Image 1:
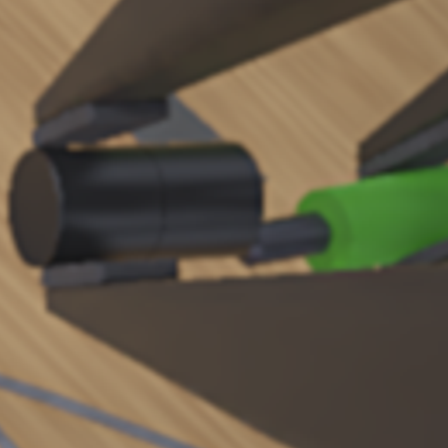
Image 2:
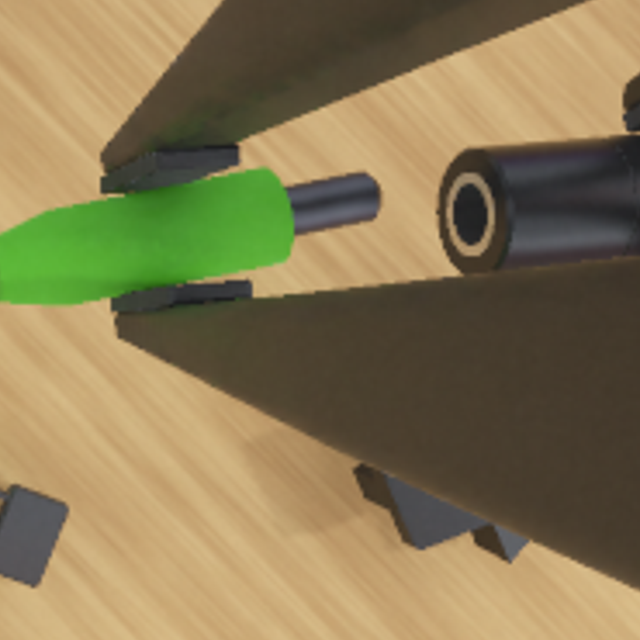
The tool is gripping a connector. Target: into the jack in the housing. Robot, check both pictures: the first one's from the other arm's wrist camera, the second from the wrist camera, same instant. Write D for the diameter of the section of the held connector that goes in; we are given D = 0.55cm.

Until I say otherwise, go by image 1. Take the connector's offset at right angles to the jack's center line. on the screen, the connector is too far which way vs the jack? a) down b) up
a

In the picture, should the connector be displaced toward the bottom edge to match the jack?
No

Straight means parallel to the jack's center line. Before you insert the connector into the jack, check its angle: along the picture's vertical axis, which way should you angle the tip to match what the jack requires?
Up

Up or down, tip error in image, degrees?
Down 7°

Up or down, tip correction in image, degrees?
Up 7°

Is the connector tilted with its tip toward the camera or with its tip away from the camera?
It's tilted 2° with its tip toward the camera.

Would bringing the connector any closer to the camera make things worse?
No

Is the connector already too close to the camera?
No
